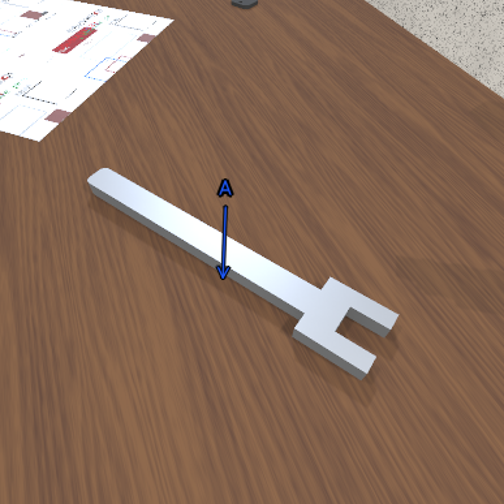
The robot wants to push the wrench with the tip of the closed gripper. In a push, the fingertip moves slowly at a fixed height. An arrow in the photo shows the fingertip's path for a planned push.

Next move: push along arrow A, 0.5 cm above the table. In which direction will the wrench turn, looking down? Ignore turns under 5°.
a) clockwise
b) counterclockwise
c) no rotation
b
